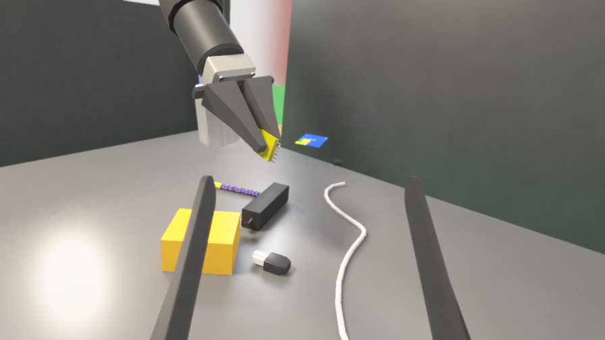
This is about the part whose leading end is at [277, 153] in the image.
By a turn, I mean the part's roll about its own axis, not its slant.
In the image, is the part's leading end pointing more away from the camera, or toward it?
toward

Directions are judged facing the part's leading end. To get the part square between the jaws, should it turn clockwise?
no
